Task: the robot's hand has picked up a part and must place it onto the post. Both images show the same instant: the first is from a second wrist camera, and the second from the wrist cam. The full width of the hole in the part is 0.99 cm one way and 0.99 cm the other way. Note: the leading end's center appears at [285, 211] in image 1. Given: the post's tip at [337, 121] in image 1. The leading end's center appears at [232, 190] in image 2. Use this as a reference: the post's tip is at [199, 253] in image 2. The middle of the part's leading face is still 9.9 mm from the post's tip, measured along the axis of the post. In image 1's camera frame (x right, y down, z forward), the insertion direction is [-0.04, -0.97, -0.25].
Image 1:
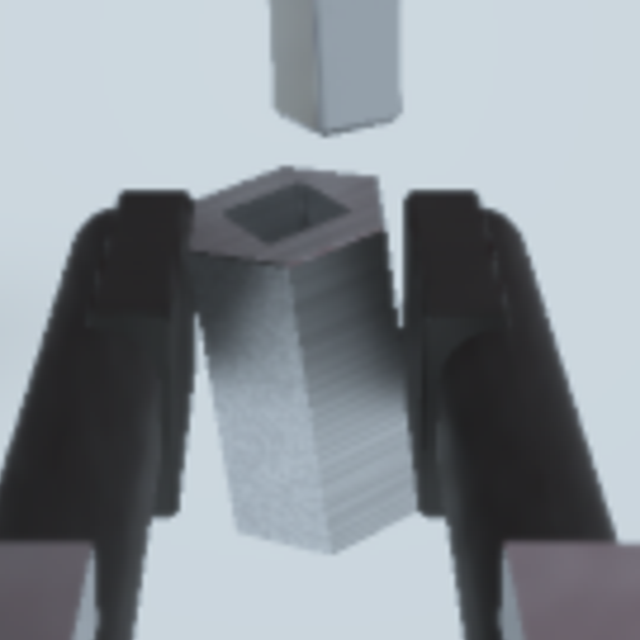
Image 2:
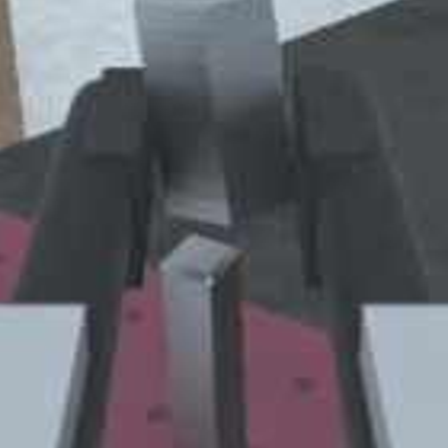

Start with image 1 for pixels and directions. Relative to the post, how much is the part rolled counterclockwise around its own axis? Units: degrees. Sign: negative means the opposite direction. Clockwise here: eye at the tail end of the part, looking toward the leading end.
-1
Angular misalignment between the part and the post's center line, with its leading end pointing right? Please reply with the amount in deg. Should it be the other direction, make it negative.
-5
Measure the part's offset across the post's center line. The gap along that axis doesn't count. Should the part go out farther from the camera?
No
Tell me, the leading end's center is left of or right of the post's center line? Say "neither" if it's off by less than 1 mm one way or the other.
left
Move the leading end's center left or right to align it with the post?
right
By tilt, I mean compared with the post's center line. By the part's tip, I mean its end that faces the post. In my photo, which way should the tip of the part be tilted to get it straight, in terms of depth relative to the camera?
Away from the camera
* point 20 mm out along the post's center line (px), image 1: [343, 312]
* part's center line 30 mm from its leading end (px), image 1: [323, 463]
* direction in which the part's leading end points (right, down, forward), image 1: [-0.13, -0.93, -0.35]
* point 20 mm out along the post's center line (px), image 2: [193, 141]
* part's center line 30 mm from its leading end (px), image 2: [205, 5]
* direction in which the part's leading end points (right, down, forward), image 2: [0.13, 0.95, 0.27]
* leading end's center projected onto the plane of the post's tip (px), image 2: [234, 244]
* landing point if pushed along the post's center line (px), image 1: [281, 117]
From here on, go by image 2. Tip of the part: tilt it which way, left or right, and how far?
5° to the left
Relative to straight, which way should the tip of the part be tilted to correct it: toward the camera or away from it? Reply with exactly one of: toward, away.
away
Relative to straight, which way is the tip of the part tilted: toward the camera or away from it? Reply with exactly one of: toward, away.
toward
